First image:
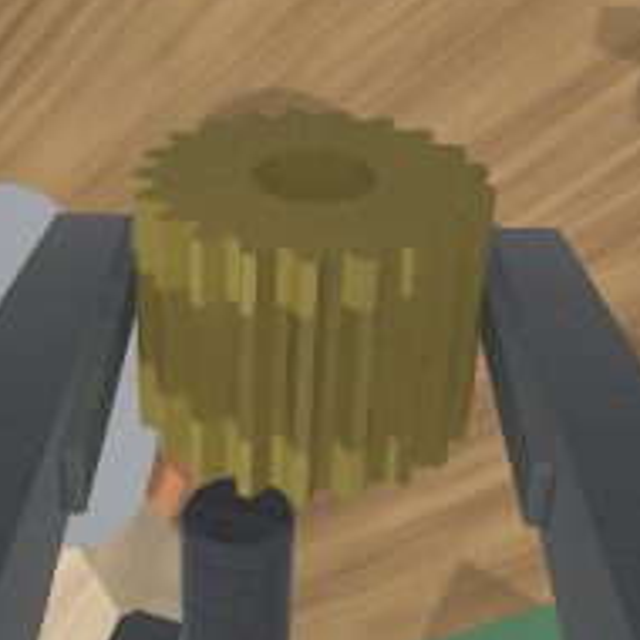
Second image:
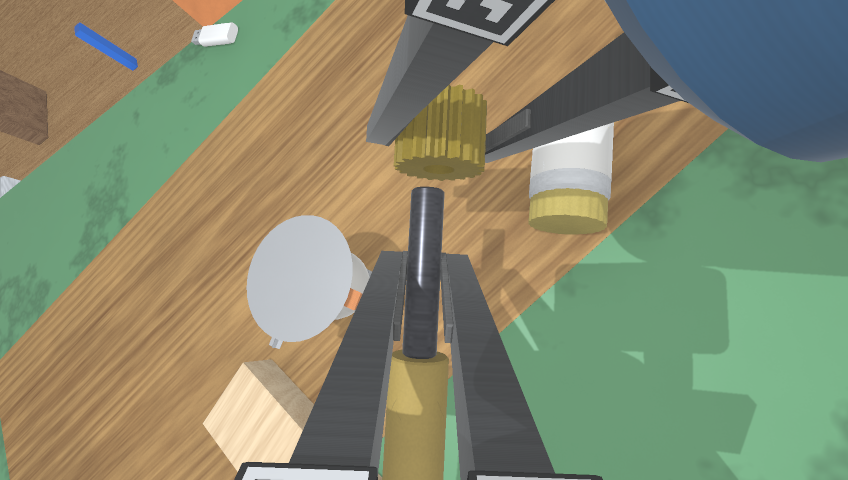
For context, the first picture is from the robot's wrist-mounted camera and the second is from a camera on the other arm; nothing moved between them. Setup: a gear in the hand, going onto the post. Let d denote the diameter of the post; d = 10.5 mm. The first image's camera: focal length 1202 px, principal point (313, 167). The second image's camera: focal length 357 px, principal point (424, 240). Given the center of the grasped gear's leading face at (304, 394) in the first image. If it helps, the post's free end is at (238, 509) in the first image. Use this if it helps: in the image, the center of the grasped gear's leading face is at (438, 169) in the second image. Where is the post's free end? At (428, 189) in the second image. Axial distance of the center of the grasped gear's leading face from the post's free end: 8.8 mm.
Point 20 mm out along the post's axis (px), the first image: (241, 322)
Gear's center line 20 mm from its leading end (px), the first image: (313, 201)
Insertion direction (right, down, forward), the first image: [-0.04, 0.91, 0.41]
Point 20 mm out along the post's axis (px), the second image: (431, 128)
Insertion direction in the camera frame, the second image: [-0.05, 1.00, -0.08]
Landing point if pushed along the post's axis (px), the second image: (437, 195)
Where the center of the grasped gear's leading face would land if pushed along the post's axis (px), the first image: (301, 470)
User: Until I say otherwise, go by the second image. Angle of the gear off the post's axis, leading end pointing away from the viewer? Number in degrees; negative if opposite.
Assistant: 0.0
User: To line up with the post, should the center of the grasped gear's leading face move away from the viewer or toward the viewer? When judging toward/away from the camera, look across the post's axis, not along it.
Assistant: Toward
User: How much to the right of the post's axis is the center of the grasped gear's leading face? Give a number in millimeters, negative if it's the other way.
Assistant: 3.2
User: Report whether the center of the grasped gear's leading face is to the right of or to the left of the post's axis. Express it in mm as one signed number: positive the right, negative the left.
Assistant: 3.2
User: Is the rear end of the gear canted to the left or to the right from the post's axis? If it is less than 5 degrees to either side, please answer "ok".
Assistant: ok
